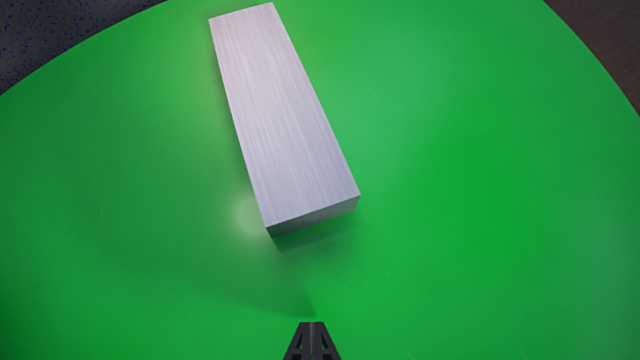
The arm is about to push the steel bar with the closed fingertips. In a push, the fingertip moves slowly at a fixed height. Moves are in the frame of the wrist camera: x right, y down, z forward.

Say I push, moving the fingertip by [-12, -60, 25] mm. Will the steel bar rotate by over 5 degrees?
No

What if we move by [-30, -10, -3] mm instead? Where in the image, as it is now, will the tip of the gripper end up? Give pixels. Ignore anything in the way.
[242, 305]
